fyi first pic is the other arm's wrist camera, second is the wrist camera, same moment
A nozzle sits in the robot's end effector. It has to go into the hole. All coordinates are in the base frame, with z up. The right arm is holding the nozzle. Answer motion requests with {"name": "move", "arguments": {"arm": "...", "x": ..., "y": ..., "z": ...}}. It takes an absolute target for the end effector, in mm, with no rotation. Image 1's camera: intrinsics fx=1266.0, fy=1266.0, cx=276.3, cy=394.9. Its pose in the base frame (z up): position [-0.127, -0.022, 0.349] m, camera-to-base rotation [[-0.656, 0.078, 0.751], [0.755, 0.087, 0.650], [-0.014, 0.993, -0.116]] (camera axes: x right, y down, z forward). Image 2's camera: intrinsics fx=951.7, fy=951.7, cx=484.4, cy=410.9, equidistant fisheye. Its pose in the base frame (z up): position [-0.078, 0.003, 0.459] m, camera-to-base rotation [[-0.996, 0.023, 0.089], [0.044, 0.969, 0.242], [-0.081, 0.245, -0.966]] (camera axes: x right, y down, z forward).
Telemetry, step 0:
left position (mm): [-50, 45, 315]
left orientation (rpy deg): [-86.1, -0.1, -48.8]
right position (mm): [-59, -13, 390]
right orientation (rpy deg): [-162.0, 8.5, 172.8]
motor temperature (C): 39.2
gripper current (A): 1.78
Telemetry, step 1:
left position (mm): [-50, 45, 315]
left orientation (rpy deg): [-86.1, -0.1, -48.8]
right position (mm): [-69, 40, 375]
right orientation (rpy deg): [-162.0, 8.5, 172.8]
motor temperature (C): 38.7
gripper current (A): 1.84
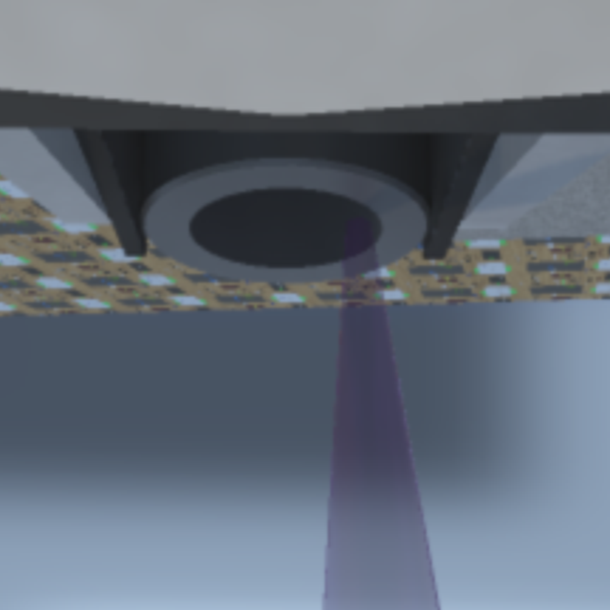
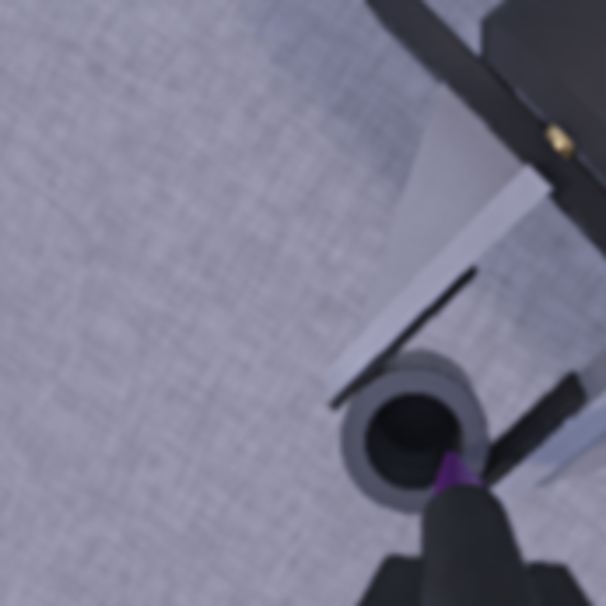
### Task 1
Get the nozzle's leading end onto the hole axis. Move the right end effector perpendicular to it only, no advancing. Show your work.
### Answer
Now at [-69, 40, 375]
Move by [5, -3, 0]
x: -69 + 5 = -64
y: 40 - 3 = 37
z: 375 + 0 = 375
Answer: {"name": "move", "arguments": {"arm": "right", "x": -64, "y": 37, "z": 375}}
